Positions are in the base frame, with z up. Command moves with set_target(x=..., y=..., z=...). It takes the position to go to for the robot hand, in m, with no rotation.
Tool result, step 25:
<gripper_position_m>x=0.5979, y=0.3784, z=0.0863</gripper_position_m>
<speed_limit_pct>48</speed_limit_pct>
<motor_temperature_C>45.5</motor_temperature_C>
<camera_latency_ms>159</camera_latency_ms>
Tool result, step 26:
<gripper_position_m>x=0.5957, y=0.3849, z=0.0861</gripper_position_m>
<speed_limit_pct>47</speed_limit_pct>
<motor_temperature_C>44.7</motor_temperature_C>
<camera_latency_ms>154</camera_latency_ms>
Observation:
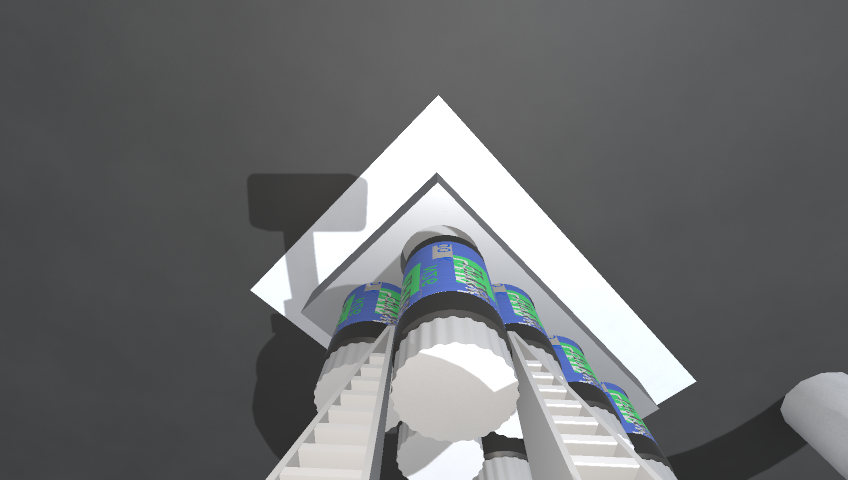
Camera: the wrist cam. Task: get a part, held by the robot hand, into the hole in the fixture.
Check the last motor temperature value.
44.7 C
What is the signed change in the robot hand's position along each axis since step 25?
x=-0.0022, y=0.0065, z=-0.0002
